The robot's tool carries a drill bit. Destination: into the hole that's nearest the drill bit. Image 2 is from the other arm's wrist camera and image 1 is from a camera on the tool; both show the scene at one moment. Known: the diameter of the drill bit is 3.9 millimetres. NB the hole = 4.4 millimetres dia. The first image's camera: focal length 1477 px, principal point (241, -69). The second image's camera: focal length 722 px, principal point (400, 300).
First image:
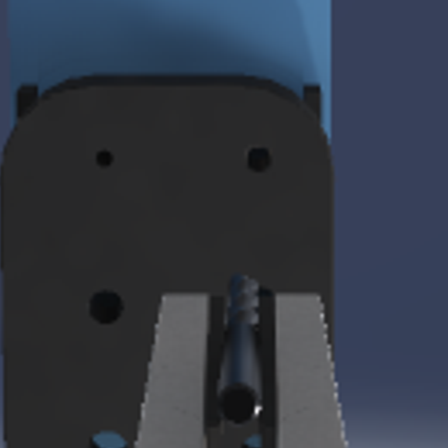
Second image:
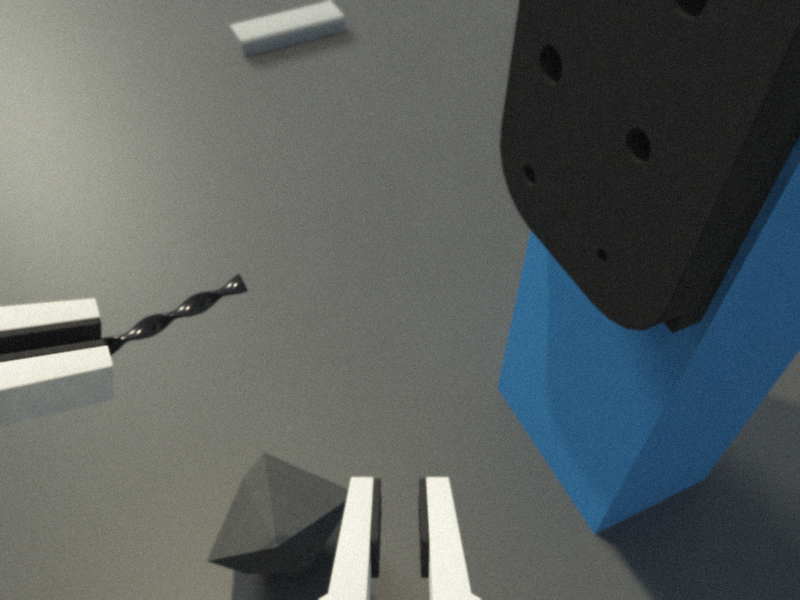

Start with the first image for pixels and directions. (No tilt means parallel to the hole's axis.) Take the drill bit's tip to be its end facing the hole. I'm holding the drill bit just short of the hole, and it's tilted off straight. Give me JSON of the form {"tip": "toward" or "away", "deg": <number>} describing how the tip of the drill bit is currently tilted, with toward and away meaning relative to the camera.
{"tip": "away", "deg": 10}
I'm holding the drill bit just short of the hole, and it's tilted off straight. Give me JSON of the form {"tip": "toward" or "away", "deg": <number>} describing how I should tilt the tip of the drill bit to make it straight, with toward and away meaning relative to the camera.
{"tip": "toward", "deg": 10}
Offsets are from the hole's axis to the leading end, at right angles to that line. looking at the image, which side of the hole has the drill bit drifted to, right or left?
left
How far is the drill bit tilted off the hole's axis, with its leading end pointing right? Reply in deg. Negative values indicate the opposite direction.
0
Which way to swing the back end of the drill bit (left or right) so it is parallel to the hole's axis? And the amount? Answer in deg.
0°
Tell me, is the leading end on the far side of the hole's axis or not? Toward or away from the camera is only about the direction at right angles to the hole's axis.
no
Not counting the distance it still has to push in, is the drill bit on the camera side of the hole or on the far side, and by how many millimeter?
On the camera side, 1.8 mm.
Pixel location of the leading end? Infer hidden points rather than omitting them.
(244, 284)
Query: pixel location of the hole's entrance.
(258, 158)
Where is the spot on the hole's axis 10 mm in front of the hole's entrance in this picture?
(259, 175)
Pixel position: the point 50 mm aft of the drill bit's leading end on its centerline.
(239, 378)
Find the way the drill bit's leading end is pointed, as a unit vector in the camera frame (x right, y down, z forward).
[0.01, 0.06, 1.00]
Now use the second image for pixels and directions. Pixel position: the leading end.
(243, 282)
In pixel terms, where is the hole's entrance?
(529, 174)
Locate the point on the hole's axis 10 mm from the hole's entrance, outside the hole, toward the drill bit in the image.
(489, 187)
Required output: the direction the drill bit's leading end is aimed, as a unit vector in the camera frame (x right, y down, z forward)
[0.89, -0.44, 0.15]
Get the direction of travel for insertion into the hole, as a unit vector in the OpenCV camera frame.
[0.90, -0.32, 0.29]
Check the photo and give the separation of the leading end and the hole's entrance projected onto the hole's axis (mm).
65.7 mm
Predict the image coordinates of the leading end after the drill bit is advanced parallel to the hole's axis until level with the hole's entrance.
(534, 188)
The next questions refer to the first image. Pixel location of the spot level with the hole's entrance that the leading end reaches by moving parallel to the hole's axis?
(243, 149)
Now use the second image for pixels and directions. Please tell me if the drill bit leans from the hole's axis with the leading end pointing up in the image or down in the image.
up
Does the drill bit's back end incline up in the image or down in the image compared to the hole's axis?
down
